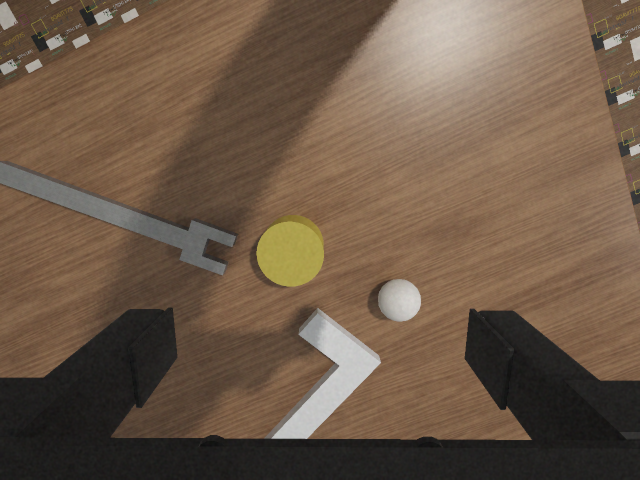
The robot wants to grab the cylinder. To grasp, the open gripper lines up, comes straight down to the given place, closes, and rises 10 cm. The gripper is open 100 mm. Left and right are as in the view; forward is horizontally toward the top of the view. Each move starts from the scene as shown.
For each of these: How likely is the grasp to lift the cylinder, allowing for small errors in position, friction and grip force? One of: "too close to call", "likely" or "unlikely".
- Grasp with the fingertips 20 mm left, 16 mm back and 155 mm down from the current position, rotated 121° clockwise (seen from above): unlikely
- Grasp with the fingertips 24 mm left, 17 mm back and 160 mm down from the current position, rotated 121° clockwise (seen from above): too close to call
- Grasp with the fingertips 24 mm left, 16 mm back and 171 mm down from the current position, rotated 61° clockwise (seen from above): likely
